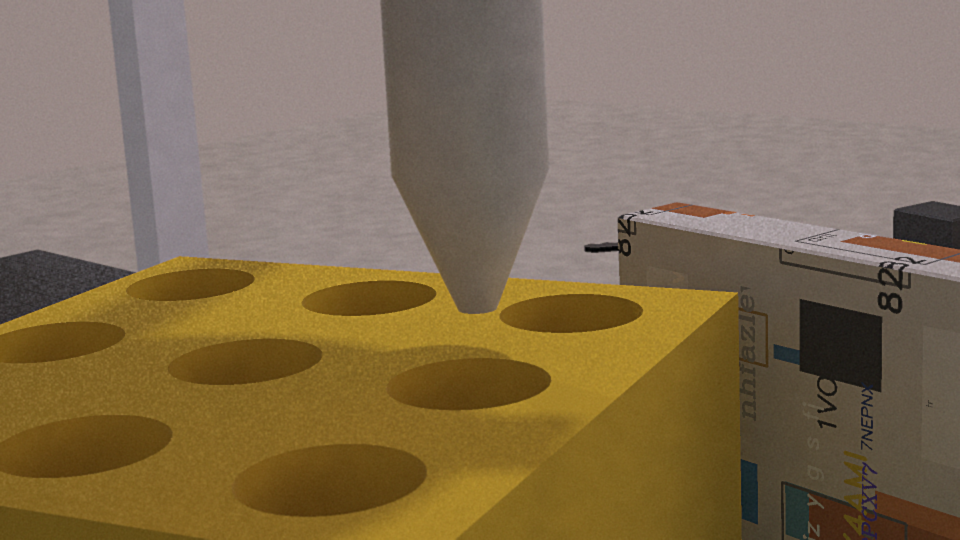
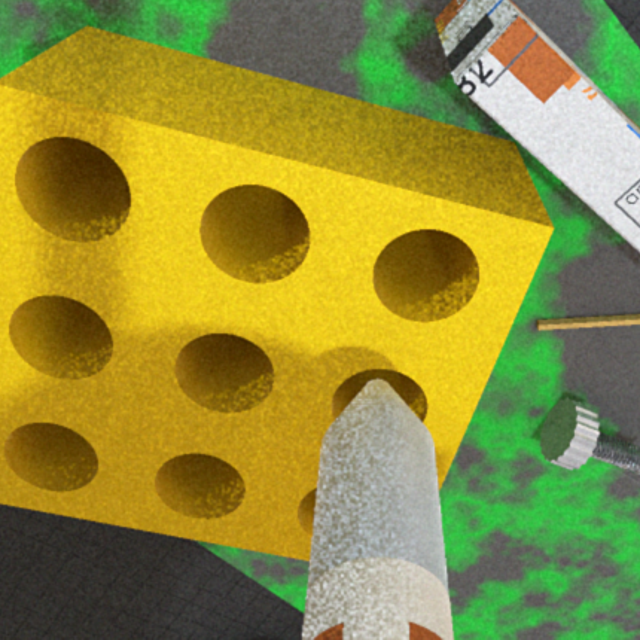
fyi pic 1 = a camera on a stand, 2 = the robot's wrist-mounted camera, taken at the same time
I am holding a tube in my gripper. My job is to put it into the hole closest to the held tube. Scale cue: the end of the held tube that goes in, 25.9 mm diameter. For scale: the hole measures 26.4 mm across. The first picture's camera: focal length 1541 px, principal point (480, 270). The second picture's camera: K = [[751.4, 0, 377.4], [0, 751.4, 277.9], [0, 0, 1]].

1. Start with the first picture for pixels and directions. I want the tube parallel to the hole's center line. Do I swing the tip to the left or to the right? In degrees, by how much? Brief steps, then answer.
Tip at (477, 309)
30 mm back along its center line: (468, 129)
If it were straight, that would be at (467, 130)
The difference has a component of 0.9 px to the right
At about 6.18 px/mm, that's 0.9 / 6.18 = 0.1 mm
Its back end leans asin(0.1 / 30) = 0° that way
Answer: 0°

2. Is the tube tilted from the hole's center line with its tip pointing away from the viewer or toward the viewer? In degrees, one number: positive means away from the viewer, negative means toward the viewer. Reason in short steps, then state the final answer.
Tip at (477, 309)
30 mm back along its center line: (468, 129)
If it were straight, that would be at (467, 130)
The difference has a component of 0.6 px away from the viewer
At about 0.93 px/mm, that's 0.6 / 0.93 = 0.6 mm
Its back end leans asin(0.6 / 30) = 1° that way, so its tip points toward the viewer
Answer: -1

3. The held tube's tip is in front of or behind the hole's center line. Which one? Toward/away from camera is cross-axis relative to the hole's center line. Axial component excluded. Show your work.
The first picture: tip at (477, 309), hole at (468, 382)
The second picture: tip at (377, 389), hole at (379, 407)
Let g be the gap along the axis, d the offset away from the first picture's camera, and s the offset to the right in the first picture
s ≈ 2.1 mm
In the first picture it looks 12.1 mm out along the axis: 0.95 g + 0.31 d = 12.1
In the second picture it looks -4.6 mm out along the axis: 0.64 g - 0.76 d - 0.15 s = -4.6
Solving: g = 8.5 mm, d = 12.8 mm
Answer: behind
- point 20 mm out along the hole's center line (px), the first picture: (461, 261)
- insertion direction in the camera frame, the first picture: [0.05, 0.97, 0.24]
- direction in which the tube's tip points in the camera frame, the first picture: [0.05, 0.97, 0.22]
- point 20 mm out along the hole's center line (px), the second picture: (379, 459)
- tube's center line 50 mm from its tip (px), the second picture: (377, 543)
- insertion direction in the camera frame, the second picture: [0.00, -0.50, 0.87]
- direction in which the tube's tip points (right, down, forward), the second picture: [0.00, -0.48, 0.88]
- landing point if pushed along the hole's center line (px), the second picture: (377, 369)
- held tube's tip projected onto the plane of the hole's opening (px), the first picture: (480, 358)

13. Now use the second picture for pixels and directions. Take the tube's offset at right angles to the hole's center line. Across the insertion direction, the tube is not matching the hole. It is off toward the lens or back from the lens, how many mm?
Toward the lens, 13.1 mm.
